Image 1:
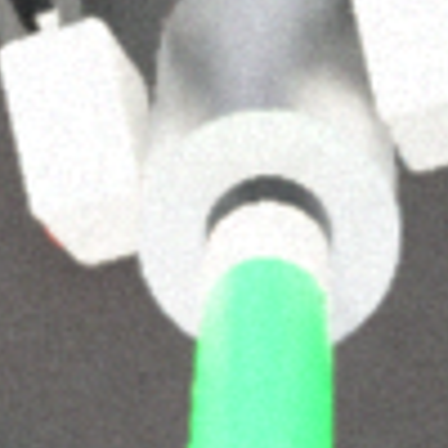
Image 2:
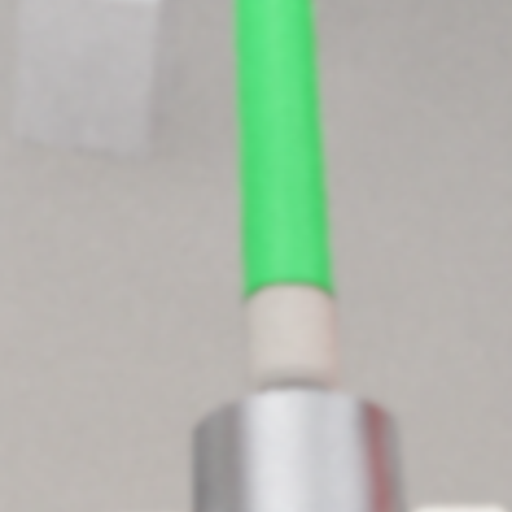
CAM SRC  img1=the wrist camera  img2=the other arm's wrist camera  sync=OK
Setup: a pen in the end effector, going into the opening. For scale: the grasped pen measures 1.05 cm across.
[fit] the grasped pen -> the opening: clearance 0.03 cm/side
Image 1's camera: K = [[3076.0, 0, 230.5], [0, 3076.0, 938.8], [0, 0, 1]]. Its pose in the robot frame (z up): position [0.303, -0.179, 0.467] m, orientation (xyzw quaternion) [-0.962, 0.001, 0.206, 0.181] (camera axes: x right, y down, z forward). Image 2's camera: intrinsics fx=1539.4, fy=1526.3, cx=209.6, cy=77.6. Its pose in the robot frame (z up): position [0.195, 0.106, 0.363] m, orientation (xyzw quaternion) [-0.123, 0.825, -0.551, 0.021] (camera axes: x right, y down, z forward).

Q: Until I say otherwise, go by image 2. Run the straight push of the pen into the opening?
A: Yes. It's lined up and straight, so slide it straight in.
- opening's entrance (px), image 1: [268, 237]
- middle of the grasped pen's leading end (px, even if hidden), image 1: [267, 259]
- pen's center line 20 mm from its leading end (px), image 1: [264, 360]
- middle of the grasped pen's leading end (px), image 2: [293, 394]
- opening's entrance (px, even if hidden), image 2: [295, 434]
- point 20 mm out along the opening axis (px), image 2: [287, 272]
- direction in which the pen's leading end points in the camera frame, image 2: [0.01, 0.81, -0.59]
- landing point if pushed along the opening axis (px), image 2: [295, 434]
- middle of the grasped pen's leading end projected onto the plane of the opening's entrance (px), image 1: [268, 237]
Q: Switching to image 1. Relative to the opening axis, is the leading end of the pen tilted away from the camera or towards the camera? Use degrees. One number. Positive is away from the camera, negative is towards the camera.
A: 0
